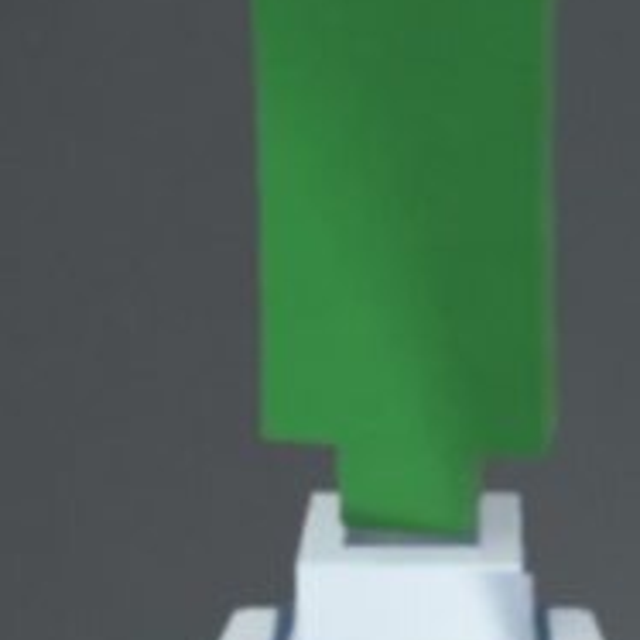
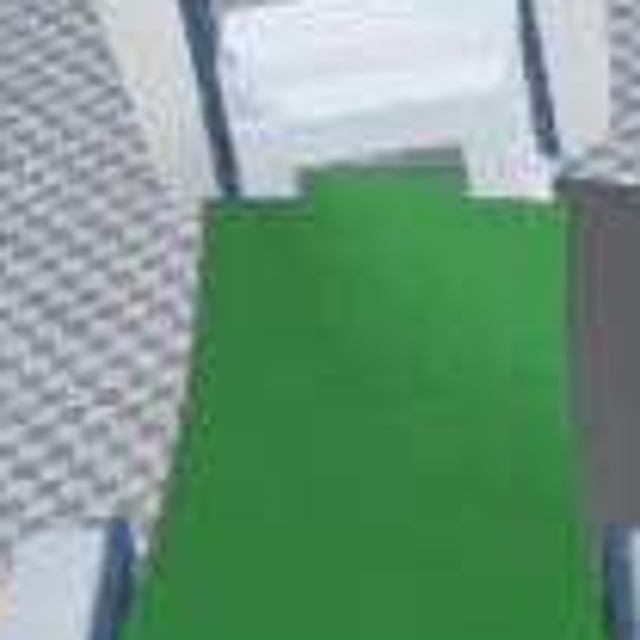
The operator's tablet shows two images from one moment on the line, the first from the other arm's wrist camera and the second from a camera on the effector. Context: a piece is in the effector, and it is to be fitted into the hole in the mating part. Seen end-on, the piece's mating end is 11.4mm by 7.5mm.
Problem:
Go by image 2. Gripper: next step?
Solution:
Twist the piece 10 deg counterclockwise, as seen from its back end. Then guide it straight in.
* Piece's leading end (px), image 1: [412, 515]
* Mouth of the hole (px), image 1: [412, 527]
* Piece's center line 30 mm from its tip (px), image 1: [407, 170]
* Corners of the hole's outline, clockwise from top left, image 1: [350, 508], [477, 509], [477, 546], [344, 545]
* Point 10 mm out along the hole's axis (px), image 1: [411, 421]
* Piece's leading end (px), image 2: [386, 215]
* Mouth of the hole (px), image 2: [387, 209]
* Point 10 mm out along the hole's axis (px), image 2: [384, 260]
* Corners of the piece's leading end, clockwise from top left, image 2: [308, 165], [464, 167], [463, 263], [310, 262]
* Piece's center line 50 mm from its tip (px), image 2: [372, 530]
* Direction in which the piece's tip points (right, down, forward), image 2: [-0.02, -0.47, 0.89]
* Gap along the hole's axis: 1 mm
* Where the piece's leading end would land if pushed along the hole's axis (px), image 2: [387, 209]
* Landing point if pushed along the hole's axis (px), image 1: [412, 527]
